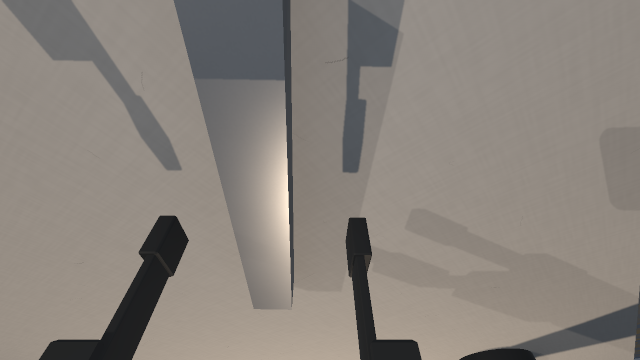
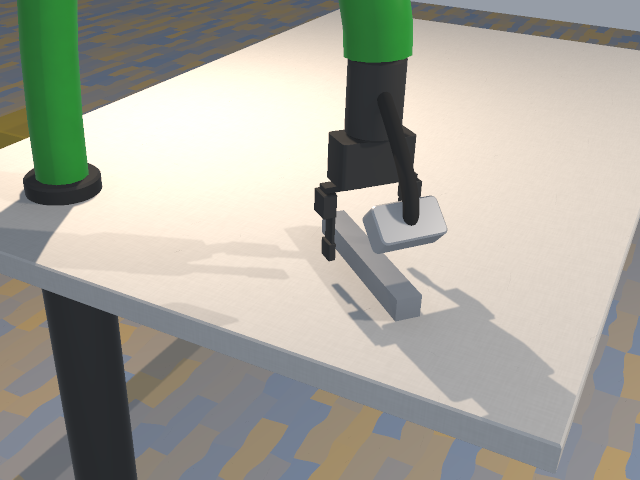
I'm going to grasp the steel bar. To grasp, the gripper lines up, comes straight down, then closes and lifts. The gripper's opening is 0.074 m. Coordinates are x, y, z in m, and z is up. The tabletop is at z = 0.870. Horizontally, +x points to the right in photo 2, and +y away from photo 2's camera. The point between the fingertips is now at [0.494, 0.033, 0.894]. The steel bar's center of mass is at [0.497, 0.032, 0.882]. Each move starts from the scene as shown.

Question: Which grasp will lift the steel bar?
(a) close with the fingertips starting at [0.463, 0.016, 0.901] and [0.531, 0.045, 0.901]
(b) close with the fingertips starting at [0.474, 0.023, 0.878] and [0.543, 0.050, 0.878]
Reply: (b)

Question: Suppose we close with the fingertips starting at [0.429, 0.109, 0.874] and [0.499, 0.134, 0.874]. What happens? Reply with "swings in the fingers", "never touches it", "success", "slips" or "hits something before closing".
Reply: swings in the fingers

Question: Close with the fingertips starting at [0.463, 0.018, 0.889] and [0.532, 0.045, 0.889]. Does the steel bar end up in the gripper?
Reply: Yes.

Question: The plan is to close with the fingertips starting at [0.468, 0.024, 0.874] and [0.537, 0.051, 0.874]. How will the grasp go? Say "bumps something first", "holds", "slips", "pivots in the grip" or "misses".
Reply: holds

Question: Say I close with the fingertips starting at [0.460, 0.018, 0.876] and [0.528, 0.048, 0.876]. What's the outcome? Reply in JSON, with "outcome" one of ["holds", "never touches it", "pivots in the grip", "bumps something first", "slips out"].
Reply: {"outcome": "holds"}

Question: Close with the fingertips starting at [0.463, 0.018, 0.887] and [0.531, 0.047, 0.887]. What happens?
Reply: It's held firmly, and lifts cleanly.

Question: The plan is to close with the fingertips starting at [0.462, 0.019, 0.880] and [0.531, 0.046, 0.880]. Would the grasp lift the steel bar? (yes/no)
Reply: yes
